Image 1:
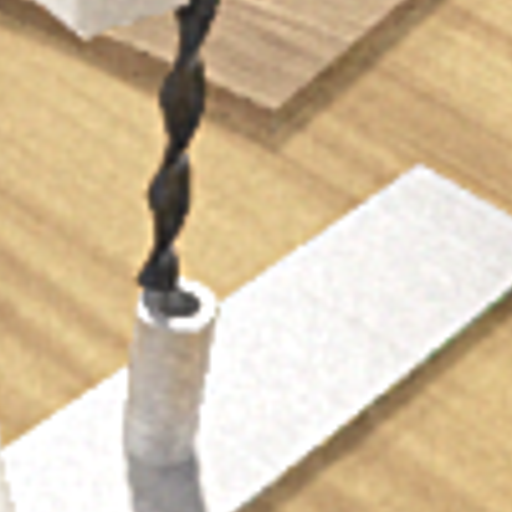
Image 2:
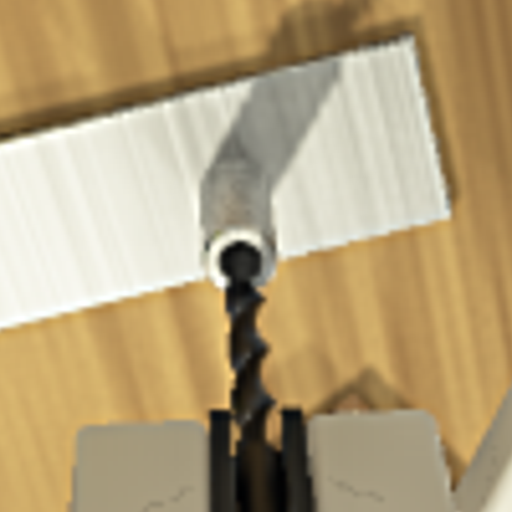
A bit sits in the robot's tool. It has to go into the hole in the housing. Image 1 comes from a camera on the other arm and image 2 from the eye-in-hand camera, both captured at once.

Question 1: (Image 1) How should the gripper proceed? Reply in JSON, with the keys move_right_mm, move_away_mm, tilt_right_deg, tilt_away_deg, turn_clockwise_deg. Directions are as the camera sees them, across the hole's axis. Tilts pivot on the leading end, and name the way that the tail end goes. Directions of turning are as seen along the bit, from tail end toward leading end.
{"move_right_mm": 2.3, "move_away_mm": -2.2, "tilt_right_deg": 0, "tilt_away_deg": 0, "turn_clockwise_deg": 0}
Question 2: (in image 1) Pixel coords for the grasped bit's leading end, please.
[157, 284]
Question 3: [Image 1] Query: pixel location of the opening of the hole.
[178, 303]
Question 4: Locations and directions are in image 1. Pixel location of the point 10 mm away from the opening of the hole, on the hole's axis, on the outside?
[191, 220]
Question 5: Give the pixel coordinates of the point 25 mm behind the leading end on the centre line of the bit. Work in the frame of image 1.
[186, 66]
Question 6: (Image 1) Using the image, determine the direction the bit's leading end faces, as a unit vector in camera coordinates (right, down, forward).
[-0.02, 0.81, 0.59]
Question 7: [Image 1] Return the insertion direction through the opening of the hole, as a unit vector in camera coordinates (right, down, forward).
[-0.02, 0.81, 0.59]
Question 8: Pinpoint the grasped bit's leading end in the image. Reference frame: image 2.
[244, 290]
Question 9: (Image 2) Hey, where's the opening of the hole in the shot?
[240, 261]
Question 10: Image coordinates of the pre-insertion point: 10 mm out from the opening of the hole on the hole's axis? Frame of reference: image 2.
[243, 305]
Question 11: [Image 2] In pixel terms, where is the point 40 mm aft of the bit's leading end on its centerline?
[260, 493]
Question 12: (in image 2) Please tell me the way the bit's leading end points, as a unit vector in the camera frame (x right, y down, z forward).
[-0.11, -0.56, 0.82]
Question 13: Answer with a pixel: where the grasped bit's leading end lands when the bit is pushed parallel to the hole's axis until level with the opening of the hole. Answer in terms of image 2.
[244, 289]
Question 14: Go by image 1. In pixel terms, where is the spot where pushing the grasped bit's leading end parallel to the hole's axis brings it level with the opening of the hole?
[156, 285]
